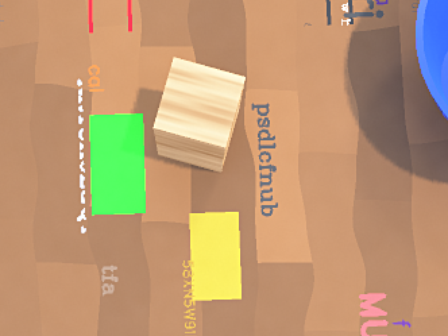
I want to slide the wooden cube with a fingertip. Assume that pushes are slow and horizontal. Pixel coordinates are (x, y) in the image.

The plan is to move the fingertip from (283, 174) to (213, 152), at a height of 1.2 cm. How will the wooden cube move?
It slides, and turns clockwise by about 30° (seen from above).
